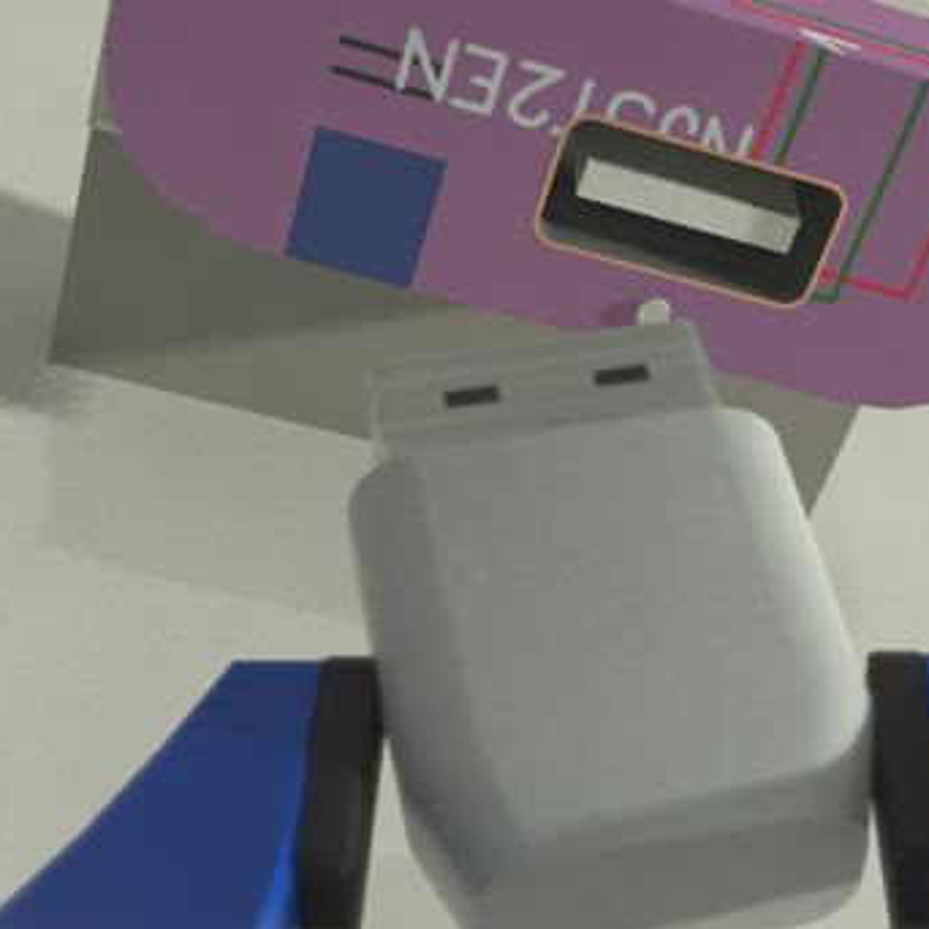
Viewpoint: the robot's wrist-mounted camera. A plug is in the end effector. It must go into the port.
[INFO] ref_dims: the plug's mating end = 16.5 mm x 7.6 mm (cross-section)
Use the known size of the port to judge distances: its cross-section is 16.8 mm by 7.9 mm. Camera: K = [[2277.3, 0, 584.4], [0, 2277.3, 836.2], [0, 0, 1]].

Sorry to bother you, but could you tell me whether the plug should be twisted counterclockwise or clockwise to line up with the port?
Clockwise
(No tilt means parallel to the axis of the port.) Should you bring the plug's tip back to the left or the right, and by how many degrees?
The right, 8°
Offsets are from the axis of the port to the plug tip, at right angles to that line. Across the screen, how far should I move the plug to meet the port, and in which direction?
9.4 mm to the right
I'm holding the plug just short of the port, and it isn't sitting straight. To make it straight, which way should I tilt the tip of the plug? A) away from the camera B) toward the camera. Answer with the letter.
A
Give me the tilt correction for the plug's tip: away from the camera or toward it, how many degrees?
Away from the camera, 14°
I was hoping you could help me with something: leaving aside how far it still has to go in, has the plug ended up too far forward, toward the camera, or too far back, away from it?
forward
